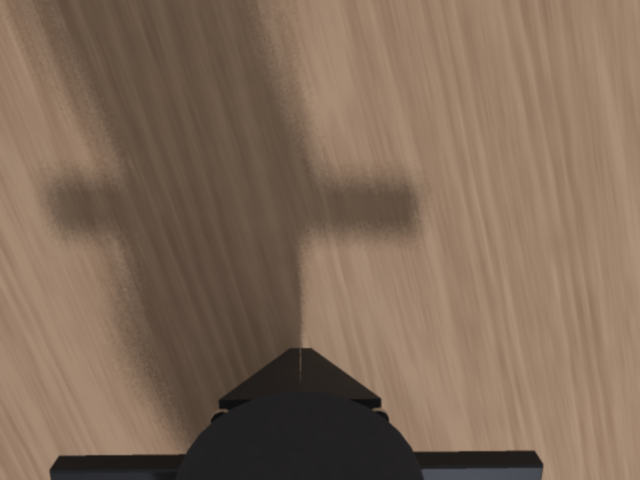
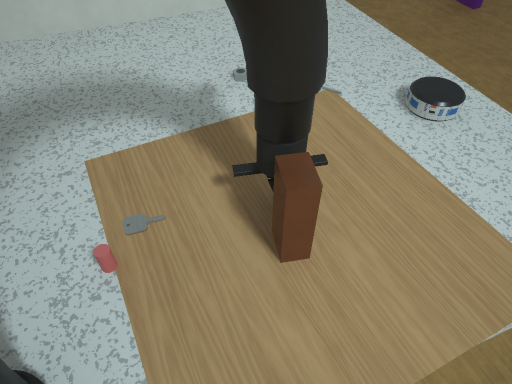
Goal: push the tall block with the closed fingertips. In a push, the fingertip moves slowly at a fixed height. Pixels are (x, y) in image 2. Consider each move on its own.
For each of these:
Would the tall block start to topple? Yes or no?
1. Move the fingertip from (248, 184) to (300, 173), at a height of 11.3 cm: Yes
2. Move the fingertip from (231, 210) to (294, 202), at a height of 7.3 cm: Yes
